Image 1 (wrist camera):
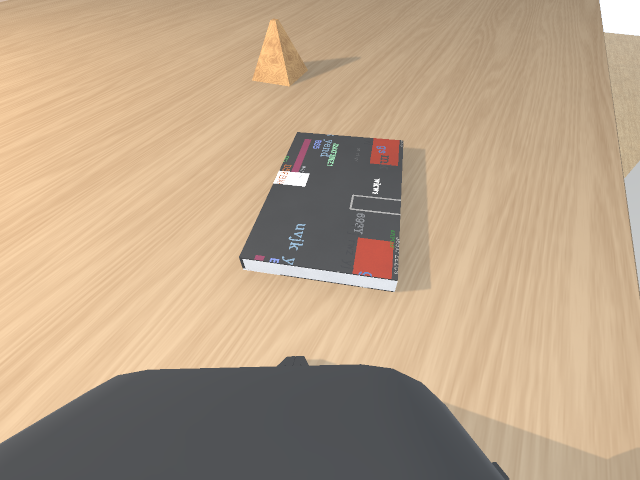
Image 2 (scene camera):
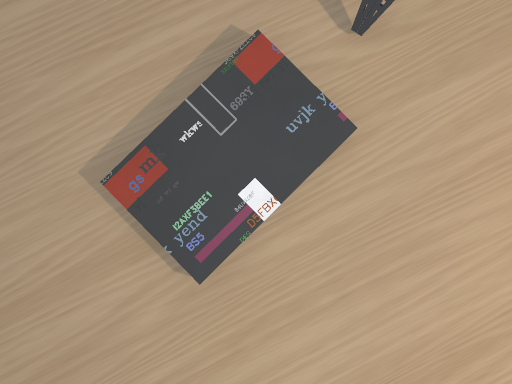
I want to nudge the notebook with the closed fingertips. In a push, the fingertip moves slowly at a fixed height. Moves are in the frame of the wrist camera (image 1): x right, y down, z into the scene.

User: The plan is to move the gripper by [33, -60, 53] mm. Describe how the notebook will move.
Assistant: It slides, and turns counterclockwise by about 10° (seen from above).
